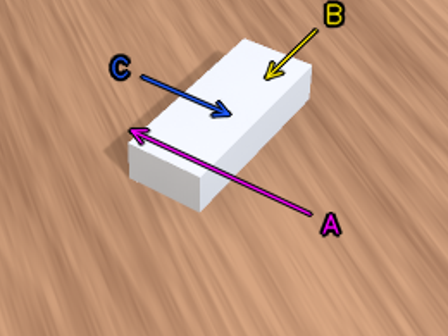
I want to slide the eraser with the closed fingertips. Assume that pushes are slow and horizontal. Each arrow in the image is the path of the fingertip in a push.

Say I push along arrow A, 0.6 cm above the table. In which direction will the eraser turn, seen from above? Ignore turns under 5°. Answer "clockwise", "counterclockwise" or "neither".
clockwise
